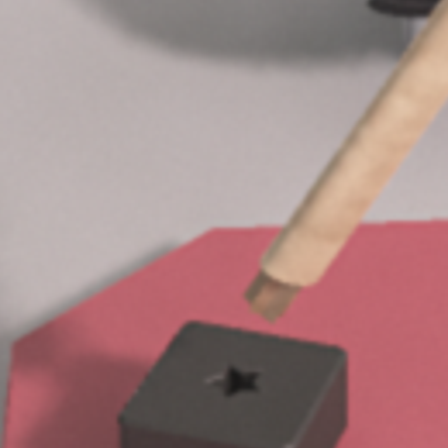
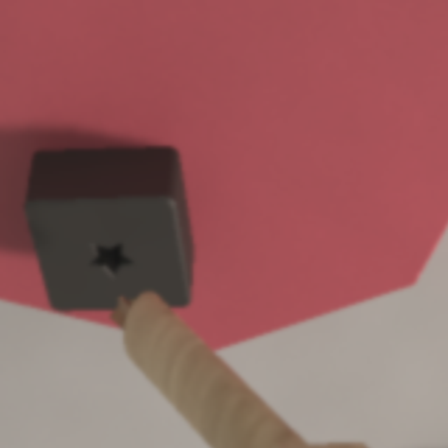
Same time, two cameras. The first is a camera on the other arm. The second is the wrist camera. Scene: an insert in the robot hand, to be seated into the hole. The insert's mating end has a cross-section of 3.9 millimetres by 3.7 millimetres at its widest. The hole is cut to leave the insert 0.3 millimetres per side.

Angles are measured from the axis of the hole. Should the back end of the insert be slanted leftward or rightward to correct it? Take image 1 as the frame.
It should be slanted leftward.
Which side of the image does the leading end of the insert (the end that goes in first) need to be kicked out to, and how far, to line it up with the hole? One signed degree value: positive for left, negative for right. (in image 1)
-33°
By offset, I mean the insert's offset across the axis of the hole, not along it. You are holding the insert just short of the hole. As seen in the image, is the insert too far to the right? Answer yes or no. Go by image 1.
Yes
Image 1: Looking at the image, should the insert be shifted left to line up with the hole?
Yes
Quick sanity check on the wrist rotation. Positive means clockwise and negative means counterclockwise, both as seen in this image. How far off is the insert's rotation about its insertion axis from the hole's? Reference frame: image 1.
22°
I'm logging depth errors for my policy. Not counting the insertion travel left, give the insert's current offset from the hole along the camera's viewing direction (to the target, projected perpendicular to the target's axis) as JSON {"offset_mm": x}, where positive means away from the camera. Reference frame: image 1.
{"offset_mm": -0.7}
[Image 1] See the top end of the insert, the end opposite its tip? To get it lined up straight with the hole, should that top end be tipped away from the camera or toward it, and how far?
Toward the camera, 6 degrees.
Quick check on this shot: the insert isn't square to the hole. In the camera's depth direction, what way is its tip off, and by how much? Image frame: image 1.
Toward the camera, 6°
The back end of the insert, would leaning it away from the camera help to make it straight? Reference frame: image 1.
No
